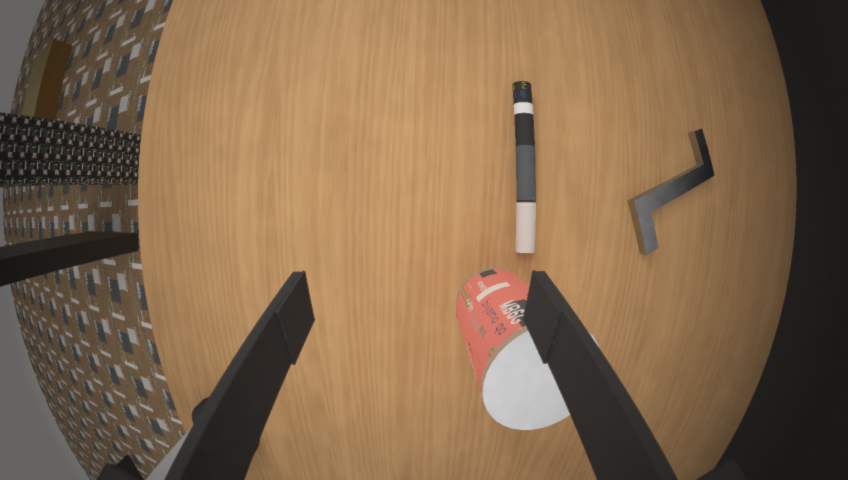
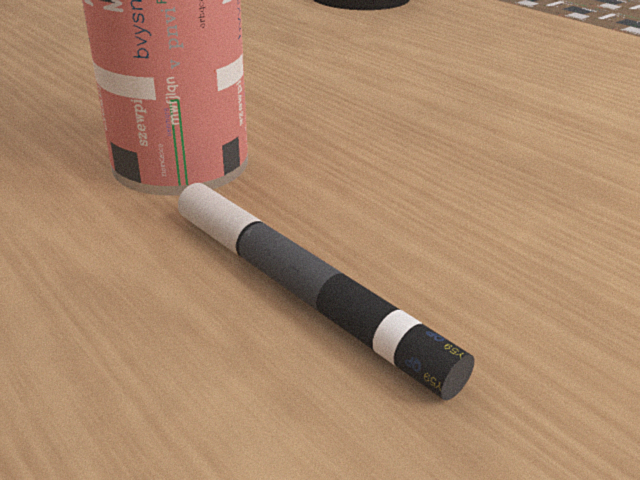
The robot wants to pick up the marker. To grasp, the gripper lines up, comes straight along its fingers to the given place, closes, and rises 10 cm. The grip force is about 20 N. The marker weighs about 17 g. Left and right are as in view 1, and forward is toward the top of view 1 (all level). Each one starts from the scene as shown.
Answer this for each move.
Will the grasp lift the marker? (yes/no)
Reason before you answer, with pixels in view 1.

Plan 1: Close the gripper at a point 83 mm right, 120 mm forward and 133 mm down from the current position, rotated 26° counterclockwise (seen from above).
Open fingertips: [486, 103] and [559, 76]
Their height above the table: 22 mm
Way in: clear.
Between the pads: nothing. They close 4 mm short of it.
Answer: no

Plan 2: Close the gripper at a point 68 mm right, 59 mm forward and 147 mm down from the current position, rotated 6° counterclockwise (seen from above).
Open fingertips: [461, 167] and [544, 162]
Their height above the table: 8 mm
Way in: clear.
The fingers overlap it by 10 mm from their tips.
Width at the pads: 15 mm
Once gripped, the pads press on it head-on.
Weight: about 17 g
Center of mass: [525, 165]
The pads can hold that.
Answer: yes

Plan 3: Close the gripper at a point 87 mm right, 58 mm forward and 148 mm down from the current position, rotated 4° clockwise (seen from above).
Open fingertips: [485, 162] and [564, 172]
Their height above the table: 7 mm
Way in: clear.
The fingers overlap it by 12 mm from their tips.
Width at the pads: 16 mm
Once gripped, the pads press on it head-on.
Weight: about 17 g
Center of mass: [525, 165]
The pads can hold that.
Answer: yes
